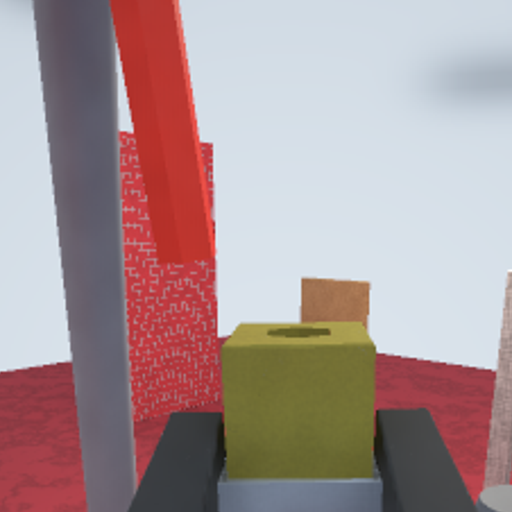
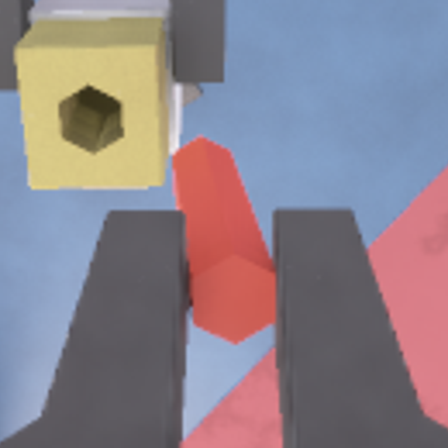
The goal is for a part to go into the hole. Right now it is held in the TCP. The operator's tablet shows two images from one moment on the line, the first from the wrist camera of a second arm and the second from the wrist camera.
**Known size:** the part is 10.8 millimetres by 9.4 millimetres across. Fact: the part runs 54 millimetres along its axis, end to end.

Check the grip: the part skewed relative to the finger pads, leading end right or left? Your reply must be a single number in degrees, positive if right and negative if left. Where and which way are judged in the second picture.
-5
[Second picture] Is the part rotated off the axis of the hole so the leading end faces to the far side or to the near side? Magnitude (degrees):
6 degrees to the far side
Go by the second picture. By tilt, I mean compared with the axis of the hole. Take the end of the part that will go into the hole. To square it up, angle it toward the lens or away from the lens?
Toward the lens
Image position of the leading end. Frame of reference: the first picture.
[188, 259]
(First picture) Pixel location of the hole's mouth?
[299, 332]
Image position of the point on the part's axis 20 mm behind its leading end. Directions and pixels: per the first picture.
[166, 131]
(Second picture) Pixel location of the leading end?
[202, 168]
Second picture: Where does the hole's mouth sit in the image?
[91, 120]
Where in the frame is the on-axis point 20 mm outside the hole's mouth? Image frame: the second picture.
[74, 160]
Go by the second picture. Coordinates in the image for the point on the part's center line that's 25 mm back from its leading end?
[214, 216]
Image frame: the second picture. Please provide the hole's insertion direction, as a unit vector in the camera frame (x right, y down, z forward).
[0.02, -0.42, 0.91]
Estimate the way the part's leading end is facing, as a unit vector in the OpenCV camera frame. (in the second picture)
[-0.07, -0.34, 0.94]
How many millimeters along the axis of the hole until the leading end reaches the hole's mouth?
12 mm
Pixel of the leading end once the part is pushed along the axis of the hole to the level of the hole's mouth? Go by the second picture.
[203, 143]
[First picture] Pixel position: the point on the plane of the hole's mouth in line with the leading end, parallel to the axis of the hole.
[192, 329]
